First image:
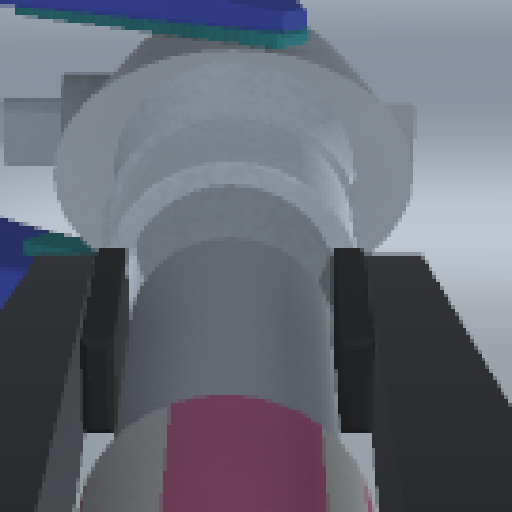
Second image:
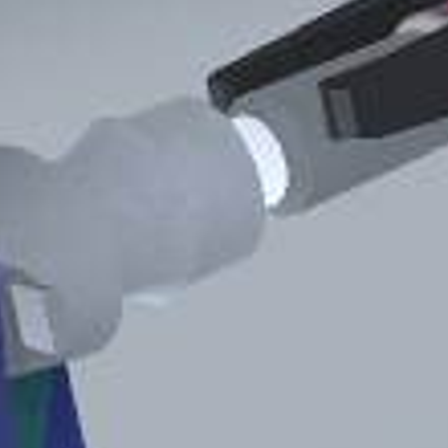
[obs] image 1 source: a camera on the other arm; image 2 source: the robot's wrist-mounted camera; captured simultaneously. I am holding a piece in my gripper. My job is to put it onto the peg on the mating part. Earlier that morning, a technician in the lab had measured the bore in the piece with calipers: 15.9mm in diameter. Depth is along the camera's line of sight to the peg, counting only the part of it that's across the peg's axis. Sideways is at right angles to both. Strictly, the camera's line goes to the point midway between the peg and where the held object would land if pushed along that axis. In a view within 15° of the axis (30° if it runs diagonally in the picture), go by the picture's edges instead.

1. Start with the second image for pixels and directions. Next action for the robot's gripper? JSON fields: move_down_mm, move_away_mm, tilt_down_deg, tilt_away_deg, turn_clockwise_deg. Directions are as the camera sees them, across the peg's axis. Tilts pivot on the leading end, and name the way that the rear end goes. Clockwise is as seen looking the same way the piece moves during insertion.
{"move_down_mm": 0.1, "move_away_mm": 0.1, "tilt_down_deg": 0, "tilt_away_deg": 0, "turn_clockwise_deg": 0}
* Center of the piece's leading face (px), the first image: [230, 281]
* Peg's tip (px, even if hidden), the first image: [231, 319]
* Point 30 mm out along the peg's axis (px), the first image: [234, 178]
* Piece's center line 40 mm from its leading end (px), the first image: [235, 115]
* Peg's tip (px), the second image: [254, 161]
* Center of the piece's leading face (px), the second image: [207, 180]
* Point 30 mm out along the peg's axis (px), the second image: [34, 251]
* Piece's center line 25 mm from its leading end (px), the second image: [19, 256]
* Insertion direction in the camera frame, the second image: [0.79, -0.22, 0.58]
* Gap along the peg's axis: 0.007 m
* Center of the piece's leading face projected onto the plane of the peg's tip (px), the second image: [254, 160]
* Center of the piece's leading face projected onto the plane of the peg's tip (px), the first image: [229, 318]
